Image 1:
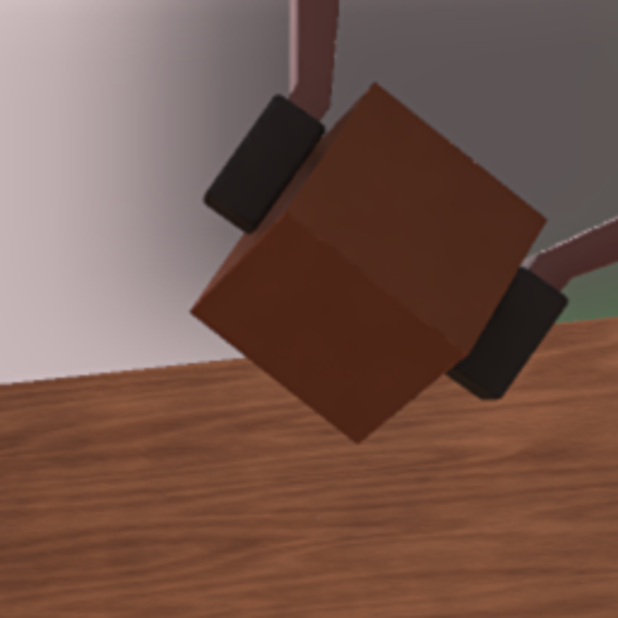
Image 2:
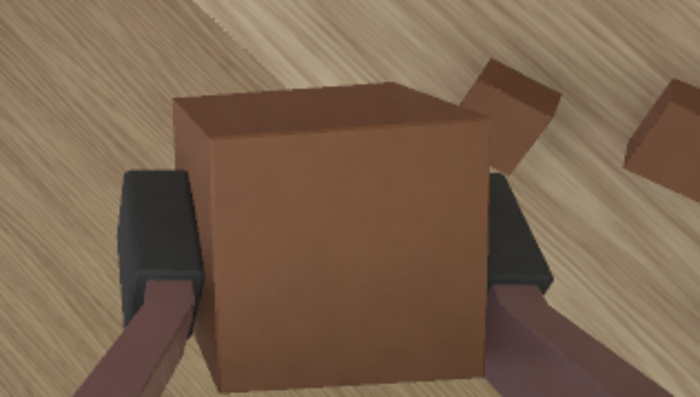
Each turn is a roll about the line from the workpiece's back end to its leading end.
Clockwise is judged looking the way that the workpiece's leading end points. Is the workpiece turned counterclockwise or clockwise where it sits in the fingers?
counterclockwise
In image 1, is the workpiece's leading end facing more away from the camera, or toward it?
toward
